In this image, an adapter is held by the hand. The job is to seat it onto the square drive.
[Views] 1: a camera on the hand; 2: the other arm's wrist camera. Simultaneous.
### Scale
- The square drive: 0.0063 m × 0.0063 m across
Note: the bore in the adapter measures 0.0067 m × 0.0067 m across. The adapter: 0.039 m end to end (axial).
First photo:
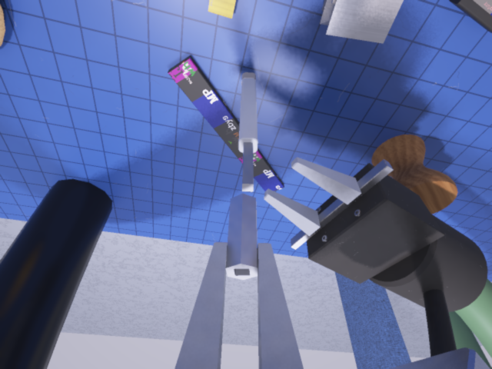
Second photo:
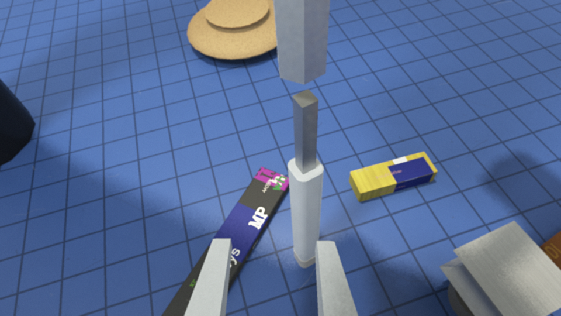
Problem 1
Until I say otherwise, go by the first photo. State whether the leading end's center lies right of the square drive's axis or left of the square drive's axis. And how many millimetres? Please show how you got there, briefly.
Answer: Leading end at (243,202), square drive at (247,187)
Gap along the axis ≈ 10.8 mm
Pushed straight on, it lands at (244,187)
Its miss has a component of 3.7 px left
Scale that way ≈ 1.77 px/mm
Offset = 3.7 / 1.77 = 2.1 mm
Answer: left, 2.1 mm
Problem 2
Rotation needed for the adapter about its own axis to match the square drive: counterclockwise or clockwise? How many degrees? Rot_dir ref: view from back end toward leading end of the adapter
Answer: clockwise, 5°
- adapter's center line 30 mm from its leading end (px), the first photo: (242,252)
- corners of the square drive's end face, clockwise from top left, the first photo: (242,183), (253,184), (253,191), (242,191)
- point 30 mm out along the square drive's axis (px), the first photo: (247,232)
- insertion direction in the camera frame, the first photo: [0.01, -0.72, 0.70]
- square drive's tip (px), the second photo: (305,98)
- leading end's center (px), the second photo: (301,67)
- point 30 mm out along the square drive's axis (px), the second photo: (305,11)
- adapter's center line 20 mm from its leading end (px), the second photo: (300,5)
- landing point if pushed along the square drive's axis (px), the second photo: (301,94)
